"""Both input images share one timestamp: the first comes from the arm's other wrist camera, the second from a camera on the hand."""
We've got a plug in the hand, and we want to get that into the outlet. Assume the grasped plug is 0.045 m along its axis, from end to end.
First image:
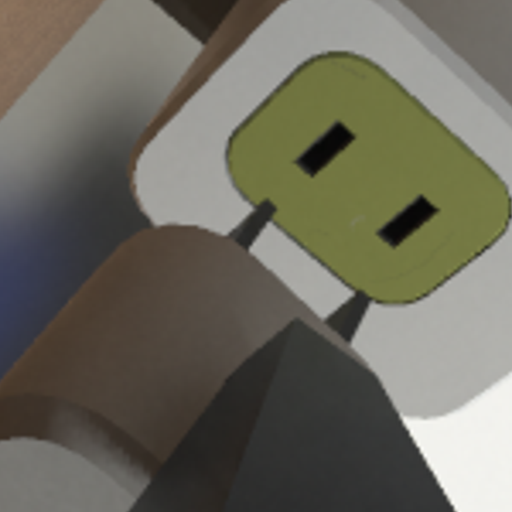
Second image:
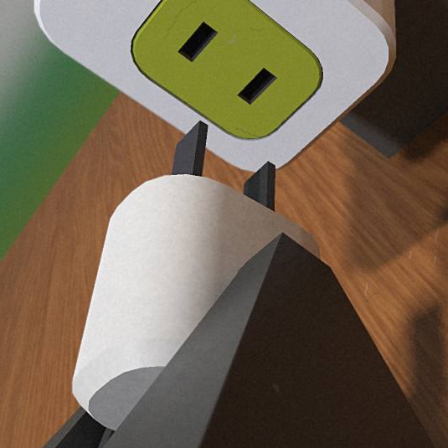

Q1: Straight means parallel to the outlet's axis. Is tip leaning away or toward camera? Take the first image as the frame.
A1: away
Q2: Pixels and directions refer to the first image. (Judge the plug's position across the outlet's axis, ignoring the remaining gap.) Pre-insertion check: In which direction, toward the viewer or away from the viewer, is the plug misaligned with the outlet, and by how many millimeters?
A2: Toward the viewer, 2 mm
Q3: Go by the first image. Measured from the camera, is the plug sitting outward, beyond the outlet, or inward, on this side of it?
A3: Inward
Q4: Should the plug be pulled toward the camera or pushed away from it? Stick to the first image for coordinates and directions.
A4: pushed
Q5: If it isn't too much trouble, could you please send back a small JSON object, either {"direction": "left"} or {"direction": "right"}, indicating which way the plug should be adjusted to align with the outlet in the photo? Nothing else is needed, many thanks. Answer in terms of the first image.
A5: {"direction": "right"}
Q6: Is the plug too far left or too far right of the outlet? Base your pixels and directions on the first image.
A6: left
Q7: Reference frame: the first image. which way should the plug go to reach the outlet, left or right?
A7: right
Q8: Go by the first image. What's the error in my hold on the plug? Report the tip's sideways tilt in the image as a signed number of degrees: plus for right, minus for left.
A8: 6°
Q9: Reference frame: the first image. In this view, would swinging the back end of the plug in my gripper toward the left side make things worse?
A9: Yes
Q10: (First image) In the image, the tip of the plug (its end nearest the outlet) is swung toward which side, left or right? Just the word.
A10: right
